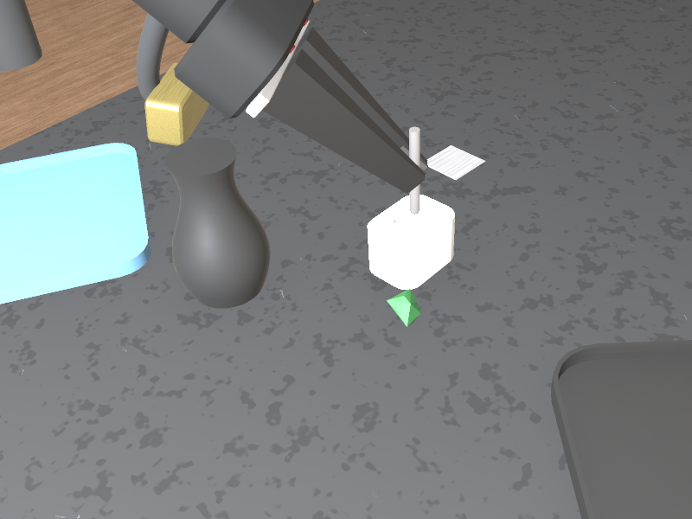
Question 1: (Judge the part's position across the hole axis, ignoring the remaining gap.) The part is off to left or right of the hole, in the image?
Right

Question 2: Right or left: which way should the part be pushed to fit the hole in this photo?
It should be pushed to the left.

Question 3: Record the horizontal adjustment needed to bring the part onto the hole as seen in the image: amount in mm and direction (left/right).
9 mm left
